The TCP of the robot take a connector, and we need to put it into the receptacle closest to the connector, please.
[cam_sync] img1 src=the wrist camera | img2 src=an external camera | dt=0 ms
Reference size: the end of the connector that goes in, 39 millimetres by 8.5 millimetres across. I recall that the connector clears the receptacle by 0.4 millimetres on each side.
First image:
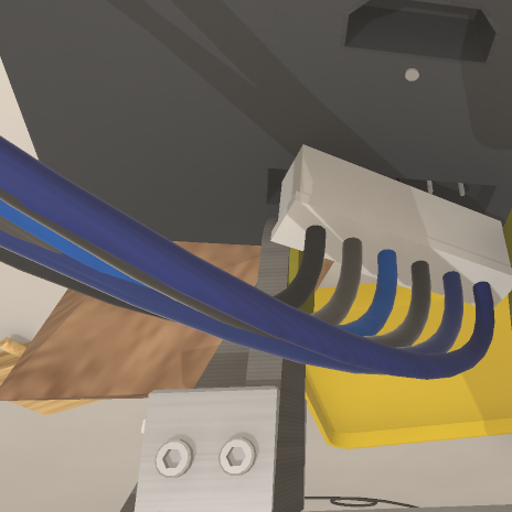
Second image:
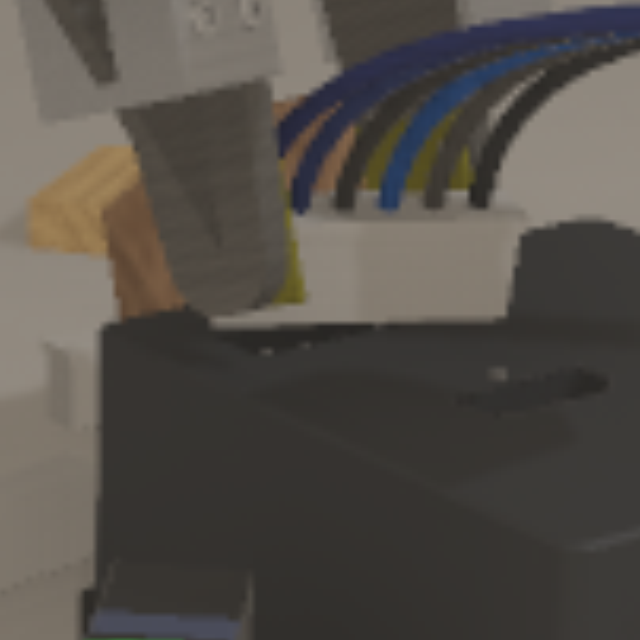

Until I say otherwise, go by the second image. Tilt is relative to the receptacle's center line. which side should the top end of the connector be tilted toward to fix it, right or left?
left
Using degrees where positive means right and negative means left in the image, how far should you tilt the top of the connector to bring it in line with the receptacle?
-5°
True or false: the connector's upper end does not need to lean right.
true
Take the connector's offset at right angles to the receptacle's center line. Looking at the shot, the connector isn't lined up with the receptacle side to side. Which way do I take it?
Right
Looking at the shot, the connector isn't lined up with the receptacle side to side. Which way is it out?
Left
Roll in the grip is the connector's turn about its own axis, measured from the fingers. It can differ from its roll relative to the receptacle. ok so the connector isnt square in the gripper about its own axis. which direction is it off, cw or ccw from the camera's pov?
cw
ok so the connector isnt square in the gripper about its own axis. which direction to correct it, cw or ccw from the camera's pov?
ccw
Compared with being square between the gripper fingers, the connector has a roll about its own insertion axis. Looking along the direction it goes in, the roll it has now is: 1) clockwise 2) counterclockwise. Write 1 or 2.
1
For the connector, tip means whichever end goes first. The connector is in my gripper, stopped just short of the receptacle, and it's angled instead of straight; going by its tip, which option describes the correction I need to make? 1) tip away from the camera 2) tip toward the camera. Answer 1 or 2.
2
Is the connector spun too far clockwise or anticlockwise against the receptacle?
clockwise
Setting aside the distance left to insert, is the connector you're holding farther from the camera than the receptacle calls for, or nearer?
Nearer
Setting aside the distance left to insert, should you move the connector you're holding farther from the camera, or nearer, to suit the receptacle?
Farther
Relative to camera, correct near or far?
Far
